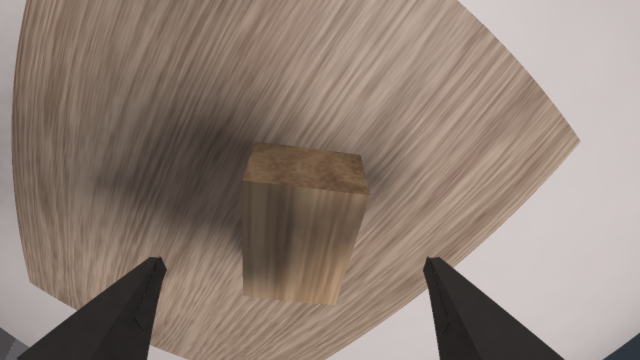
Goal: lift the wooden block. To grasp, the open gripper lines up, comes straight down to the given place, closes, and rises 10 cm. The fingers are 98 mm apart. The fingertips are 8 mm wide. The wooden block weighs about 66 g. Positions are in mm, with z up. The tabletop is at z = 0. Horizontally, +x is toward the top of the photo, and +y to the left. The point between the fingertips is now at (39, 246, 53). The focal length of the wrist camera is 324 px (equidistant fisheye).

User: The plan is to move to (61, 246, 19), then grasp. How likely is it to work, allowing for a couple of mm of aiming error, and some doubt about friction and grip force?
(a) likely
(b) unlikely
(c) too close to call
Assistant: c

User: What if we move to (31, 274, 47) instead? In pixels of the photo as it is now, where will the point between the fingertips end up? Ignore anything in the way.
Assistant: (223, 268)

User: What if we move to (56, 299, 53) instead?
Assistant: (141, 229)

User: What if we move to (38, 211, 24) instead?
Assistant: (376, 217)

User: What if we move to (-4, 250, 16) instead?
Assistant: (292, 268)

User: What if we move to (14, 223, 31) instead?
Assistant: (346, 266)
